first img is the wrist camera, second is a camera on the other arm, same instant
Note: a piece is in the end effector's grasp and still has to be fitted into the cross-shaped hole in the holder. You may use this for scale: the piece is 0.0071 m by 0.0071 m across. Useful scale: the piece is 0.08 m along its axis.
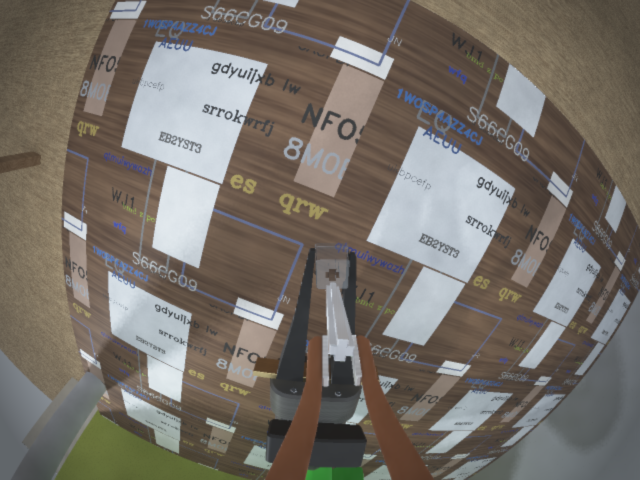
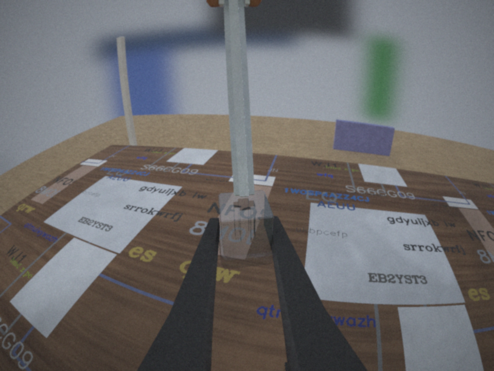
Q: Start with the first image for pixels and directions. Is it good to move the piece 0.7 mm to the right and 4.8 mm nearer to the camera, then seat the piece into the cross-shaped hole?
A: No. Swing the piece's rear end 18 degrees further from the camera, pivoting on its leading end. Roll it 8 degrees anticlockwise, as seen from its rear end. Then make that move, and push it straight in.
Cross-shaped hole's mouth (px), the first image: (332, 274)
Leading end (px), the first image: (332, 288)
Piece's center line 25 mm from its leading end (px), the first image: (334, 300)
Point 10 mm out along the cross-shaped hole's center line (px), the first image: (333, 283)
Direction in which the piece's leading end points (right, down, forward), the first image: [0.01, -0.04, 1.00]
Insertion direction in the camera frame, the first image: [0.01, -0.35, 0.94]
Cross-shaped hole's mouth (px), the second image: (244, 204)
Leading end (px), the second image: (244, 194)
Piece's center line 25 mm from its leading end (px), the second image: (240, 122)
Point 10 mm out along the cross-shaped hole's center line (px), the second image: (243, 181)
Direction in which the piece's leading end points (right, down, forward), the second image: [0.06, 0.98, 0.20]
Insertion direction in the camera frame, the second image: [0.01, 0.87, 0.49]
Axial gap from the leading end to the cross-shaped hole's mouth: 7.3 mm
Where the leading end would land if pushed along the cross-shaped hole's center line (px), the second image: (244, 211)
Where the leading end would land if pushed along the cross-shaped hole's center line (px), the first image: (331, 282)
